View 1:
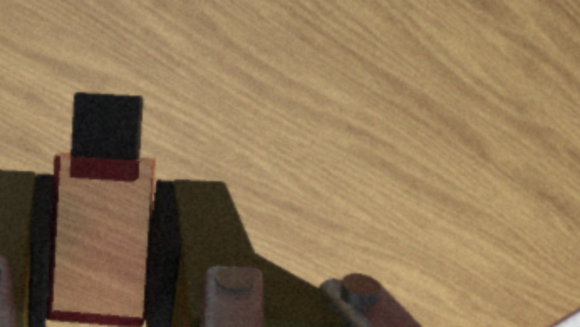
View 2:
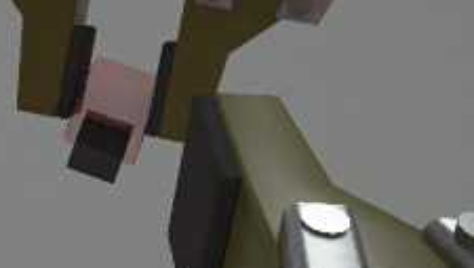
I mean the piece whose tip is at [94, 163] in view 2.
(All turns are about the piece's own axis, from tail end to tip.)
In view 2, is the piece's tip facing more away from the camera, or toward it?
toward
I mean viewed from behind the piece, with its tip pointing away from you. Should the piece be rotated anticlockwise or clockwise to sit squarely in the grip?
clockwise
